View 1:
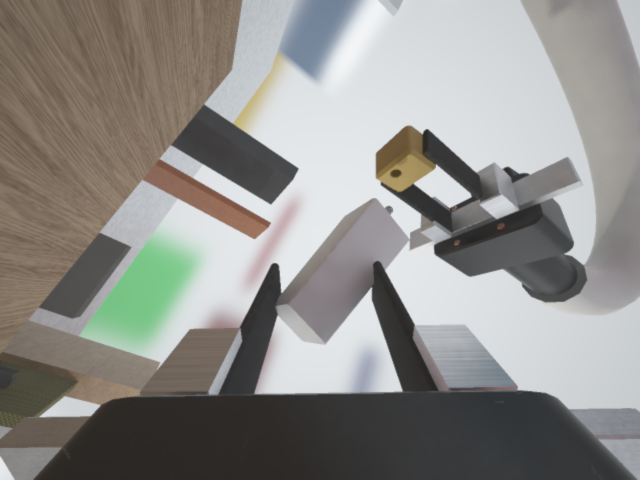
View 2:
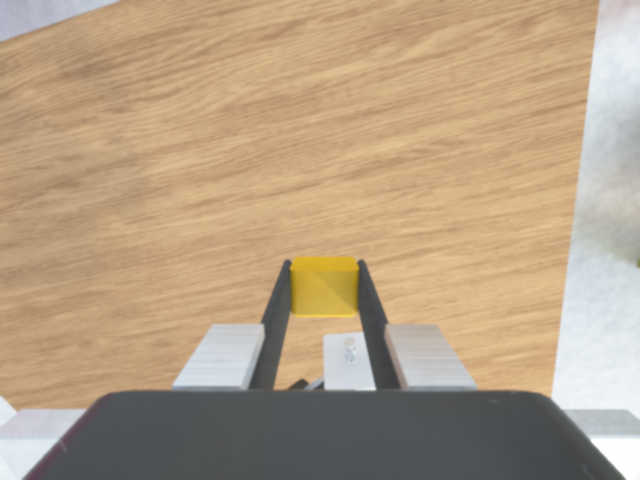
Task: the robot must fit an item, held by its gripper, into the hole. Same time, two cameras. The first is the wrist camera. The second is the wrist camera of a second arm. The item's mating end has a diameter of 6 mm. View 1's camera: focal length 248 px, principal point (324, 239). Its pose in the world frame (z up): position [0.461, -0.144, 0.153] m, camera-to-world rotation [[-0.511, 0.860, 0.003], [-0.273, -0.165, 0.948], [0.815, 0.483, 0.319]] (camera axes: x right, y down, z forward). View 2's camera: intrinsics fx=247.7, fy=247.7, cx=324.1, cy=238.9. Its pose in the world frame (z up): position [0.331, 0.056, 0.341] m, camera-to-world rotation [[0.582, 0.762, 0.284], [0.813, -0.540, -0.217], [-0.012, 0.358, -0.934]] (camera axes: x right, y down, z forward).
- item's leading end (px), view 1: (389, 209)
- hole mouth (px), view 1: (395, 173)
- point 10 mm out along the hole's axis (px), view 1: (396, 185)
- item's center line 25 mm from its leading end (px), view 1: (372, 230)
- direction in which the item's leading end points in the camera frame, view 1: [0.58, -0.60, 0.55]
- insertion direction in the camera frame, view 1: [0.11, -0.87, 0.48]
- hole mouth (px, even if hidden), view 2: (329, 302)
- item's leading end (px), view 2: (349, 342)
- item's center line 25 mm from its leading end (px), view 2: (351, 360)
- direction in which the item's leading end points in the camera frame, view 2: [-0.10, -0.74, -0.66]
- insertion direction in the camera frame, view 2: [0.00, -0.98, -0.19]
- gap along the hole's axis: 21.1 mm
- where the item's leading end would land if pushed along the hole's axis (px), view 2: (350, 306)
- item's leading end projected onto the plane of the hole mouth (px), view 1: (389, 185)

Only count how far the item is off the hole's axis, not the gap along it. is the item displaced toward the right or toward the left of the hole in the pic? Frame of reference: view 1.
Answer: toward the left

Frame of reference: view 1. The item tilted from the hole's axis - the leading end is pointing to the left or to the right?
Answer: right

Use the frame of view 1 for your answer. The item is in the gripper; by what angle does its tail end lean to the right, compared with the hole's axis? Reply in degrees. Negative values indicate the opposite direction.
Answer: -25.3

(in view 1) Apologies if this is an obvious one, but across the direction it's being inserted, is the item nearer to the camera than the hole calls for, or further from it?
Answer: further

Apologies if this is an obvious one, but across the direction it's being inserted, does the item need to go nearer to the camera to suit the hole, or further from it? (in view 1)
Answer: nearer

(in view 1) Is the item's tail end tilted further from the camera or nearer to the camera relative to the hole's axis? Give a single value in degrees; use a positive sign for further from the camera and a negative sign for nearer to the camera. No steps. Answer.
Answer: -19.5

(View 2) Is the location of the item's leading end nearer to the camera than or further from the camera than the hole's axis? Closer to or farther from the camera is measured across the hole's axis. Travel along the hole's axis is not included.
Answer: nearer

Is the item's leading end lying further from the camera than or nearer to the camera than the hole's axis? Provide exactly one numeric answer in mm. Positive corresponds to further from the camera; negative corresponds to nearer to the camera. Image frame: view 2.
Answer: -3.9

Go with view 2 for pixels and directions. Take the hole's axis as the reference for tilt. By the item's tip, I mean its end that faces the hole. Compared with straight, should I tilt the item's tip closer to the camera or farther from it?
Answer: Farther from the camera.

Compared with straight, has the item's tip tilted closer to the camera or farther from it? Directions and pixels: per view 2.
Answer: Closer to the camera.
